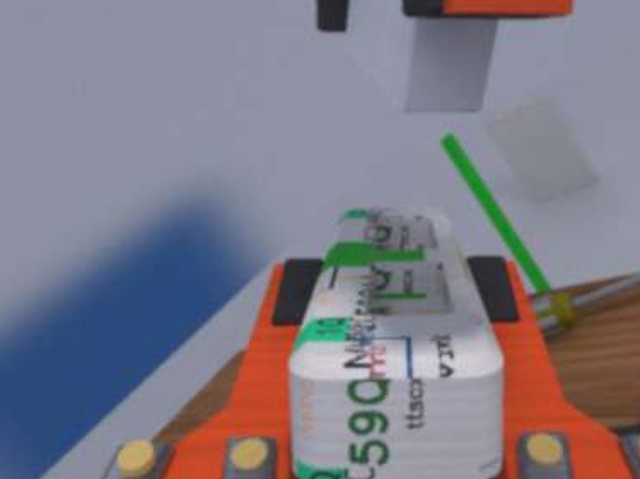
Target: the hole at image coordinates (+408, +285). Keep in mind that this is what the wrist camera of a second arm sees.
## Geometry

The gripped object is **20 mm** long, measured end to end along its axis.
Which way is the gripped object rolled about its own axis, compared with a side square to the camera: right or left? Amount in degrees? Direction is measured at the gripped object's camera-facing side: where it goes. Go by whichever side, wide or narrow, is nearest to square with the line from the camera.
Right, 23 degrees
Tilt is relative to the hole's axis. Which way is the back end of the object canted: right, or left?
It's canted right.
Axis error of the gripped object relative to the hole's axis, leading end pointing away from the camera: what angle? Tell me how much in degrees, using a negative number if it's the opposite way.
+17
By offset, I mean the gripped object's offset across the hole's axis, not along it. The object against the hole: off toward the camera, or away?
toward the camera
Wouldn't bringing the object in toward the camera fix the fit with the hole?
No
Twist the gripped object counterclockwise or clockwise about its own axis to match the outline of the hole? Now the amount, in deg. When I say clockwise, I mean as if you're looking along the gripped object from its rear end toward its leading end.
Clockwise, 20 degrees
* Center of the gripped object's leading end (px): [406, 80]
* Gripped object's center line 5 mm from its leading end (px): [411, 42]
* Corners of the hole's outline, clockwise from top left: [370, 261], [442, 260], [456, 315], [364, 316]
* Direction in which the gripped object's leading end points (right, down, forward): [-0.13, 0.89, 0.43]
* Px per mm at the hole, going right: 6.2
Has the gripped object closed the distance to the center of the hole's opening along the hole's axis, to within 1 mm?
No
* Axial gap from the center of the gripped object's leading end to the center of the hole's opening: 33.2 mm
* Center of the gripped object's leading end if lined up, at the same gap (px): [406, 78]
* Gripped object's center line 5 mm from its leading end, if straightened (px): [405, 41]
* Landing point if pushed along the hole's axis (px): [408, 322]
